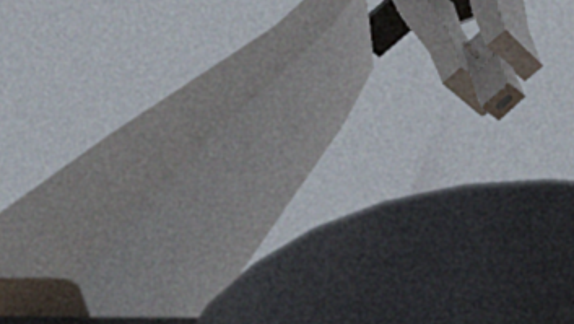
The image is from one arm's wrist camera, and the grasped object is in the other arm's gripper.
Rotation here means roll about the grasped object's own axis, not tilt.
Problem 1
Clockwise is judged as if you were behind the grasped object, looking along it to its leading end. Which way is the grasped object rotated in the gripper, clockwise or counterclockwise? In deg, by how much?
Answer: 3° clockwise
